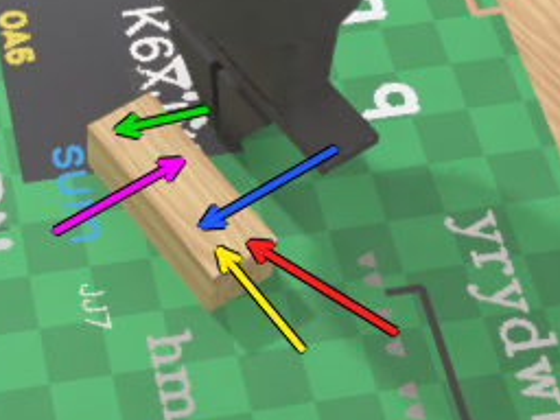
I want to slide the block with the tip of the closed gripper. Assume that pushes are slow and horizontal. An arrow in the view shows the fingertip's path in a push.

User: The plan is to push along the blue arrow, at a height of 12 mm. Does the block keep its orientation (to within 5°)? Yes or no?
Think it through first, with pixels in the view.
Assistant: The push goes from (334, 149) to (203, 224).
In the view, it goes mostly left.
The center of mass is at (178, 200).
The push's line passes below the center of mass.
Pushing left, below the center of mass, turns it clockwise.
Answer: No
